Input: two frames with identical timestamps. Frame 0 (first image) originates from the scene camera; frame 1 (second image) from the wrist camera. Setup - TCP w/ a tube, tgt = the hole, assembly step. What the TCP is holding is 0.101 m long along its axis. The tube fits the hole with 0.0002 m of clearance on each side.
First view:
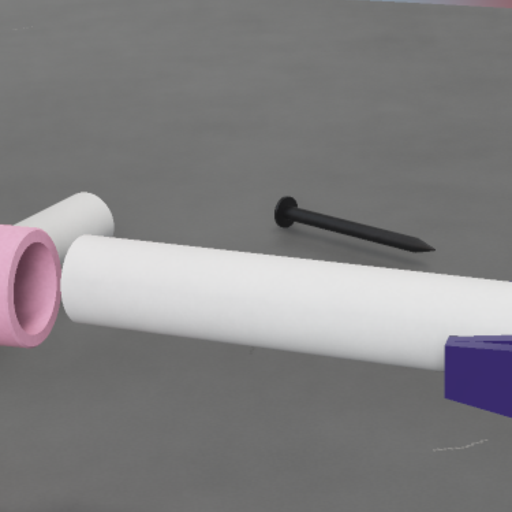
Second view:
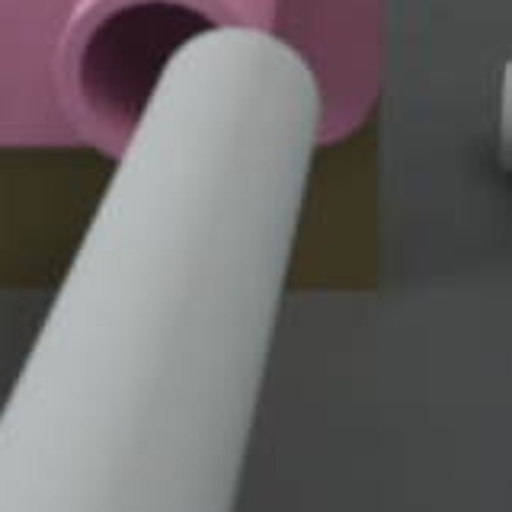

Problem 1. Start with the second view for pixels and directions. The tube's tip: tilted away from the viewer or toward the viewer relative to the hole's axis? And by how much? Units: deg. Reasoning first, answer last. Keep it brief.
If it were straight, the tube would be seen about 24° from end-on
It's seen about 25° from end-on
Its tail end leans 25 - 24 = 1° away from the viewer, so its tip points toward the viewer
=> toward, 1 degree
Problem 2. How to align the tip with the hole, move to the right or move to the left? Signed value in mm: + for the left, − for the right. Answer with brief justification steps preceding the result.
Tip at (238, 105), hole at (159, 76)
Gap along the axis ≈ 5.4 mm
Pushed straight in, it lands at (242, 84)
Its miss has a component of 82.4 px to the right
Scale that way ≈ 9.69 px/mm
Offset = 82.4 / 9.69 = 8.5 mm
=> 8.5
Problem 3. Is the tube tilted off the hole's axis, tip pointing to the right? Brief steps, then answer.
Tip at (238, 105)
50 mm back along its center line: (143, 384)
If it were straight, that would be at (192, 384)
The difference has a component of 47.9 px to the left
At about 13.97 px/mm, that's 47.9 / 13.97 = 3.4 mm
Its tail end leans asin(3.4 / 50) = 4° that way, so its tip points to the right
=> yes
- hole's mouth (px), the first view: (35, 288)
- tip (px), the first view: (83, 279)
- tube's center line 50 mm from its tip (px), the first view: (335, 310)
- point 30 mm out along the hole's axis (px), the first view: (189, 302)
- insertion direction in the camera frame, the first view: [-0.95, -0.12, 0.30]
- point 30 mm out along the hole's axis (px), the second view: (120, 209)
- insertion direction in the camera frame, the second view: [0.04, -0.28, 0.96]
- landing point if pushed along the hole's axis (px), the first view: (57, 276)
